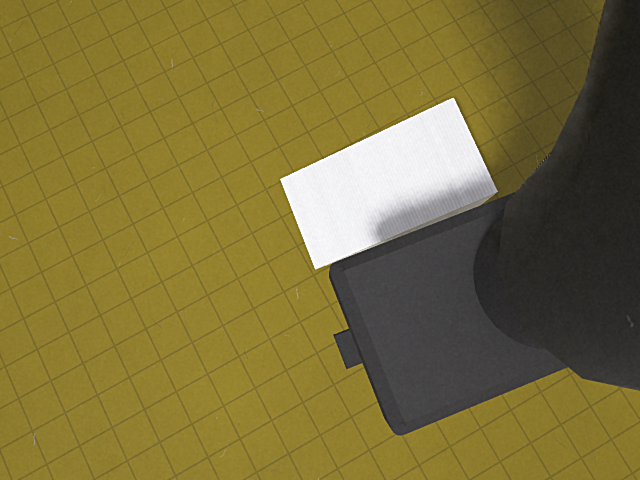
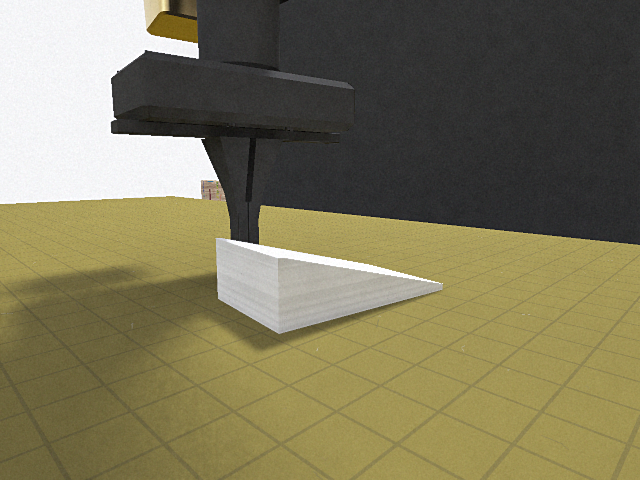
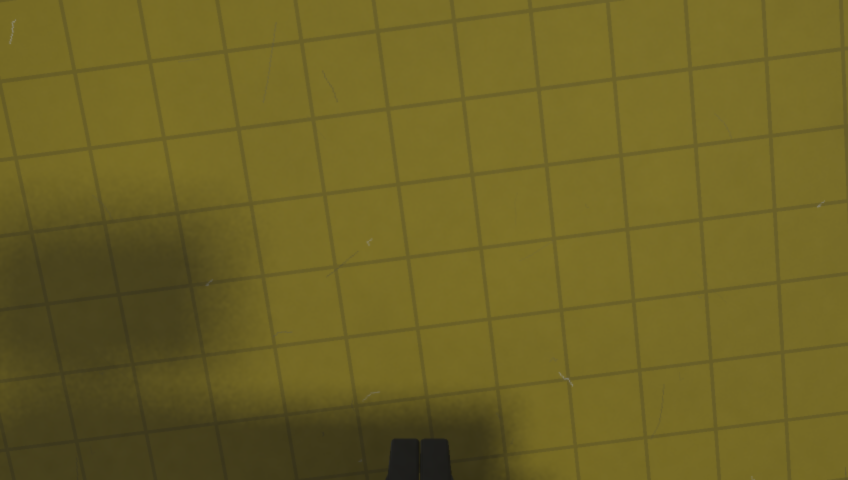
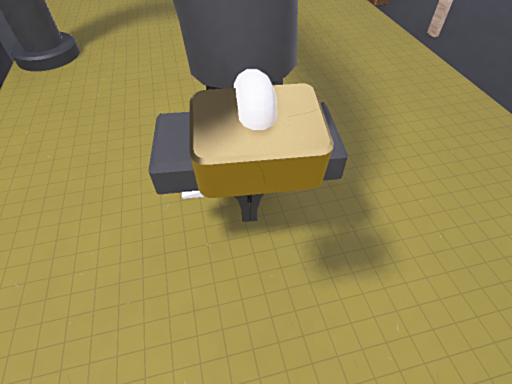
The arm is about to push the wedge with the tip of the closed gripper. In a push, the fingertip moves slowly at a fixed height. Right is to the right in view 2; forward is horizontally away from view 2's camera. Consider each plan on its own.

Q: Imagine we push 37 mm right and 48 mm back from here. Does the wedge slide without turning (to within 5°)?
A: Yes.

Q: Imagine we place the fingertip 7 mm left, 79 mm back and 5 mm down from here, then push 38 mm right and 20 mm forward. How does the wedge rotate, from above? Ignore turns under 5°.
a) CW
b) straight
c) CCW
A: b

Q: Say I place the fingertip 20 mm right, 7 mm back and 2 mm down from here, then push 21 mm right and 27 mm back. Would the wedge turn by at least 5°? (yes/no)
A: yes

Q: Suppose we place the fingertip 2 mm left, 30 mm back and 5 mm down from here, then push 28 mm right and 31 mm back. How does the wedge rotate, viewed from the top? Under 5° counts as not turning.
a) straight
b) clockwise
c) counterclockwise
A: c

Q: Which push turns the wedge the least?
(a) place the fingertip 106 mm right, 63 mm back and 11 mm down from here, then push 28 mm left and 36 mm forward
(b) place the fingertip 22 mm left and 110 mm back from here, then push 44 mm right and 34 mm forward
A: (b)

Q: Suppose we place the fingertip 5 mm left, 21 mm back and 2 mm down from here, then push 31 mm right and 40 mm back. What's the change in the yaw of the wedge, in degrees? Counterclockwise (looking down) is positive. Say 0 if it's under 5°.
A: 20

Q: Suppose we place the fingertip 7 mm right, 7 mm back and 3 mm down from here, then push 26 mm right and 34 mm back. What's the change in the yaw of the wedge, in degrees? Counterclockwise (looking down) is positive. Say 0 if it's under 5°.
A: 0

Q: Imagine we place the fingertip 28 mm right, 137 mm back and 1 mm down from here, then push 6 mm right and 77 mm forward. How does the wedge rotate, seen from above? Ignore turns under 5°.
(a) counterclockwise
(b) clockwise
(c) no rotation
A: b

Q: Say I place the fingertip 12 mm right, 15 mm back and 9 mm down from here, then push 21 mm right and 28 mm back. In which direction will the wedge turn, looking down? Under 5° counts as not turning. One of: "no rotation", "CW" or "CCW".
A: no rotation

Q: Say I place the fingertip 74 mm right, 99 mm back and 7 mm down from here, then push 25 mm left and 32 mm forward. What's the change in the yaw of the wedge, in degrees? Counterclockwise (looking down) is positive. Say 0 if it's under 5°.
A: 0

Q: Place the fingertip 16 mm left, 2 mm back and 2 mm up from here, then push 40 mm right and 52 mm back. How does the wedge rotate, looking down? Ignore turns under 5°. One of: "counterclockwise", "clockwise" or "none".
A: counterclockwise

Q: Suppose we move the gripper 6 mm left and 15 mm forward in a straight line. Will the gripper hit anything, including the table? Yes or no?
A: No
